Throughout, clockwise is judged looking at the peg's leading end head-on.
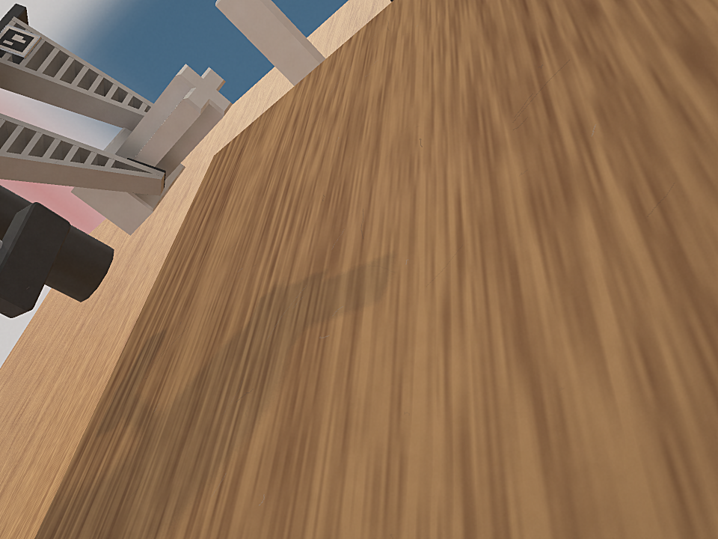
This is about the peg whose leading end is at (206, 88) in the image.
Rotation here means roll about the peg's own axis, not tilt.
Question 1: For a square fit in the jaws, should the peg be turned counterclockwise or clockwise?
counterclockwise

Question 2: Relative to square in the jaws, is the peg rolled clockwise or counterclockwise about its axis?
clockwise
